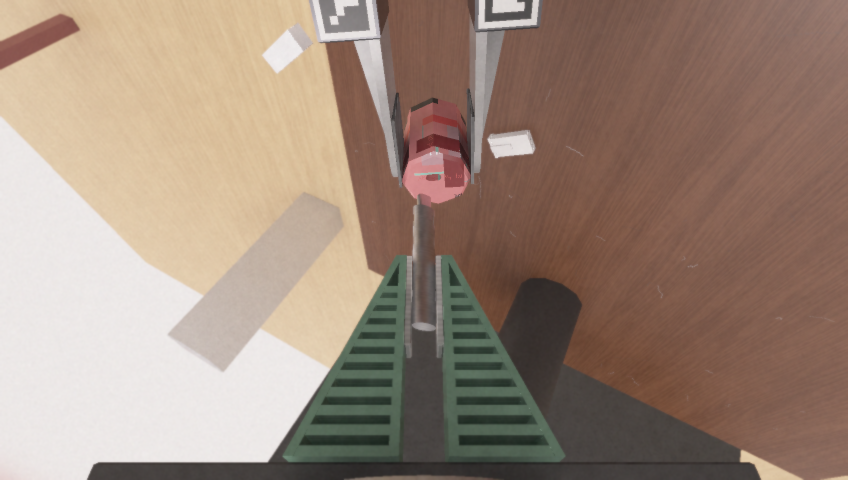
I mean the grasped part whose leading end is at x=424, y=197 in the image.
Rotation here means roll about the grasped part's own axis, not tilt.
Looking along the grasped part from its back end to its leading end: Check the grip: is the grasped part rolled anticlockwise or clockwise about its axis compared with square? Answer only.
clockwise

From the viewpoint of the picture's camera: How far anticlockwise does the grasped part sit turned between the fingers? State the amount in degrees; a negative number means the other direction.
-25

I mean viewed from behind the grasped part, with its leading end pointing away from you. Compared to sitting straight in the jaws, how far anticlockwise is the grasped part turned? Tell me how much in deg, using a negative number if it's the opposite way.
-25

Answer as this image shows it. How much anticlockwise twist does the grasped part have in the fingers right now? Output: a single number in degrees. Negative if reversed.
-25
